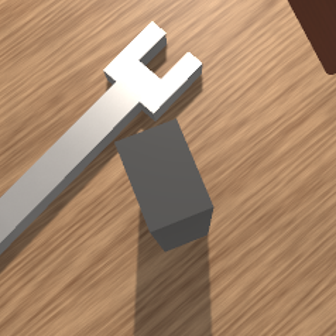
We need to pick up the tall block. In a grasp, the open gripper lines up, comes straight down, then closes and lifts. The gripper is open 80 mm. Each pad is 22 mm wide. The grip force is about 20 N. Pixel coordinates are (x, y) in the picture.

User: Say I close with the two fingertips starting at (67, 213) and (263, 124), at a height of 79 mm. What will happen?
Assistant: The fingers miss it, and close on air.
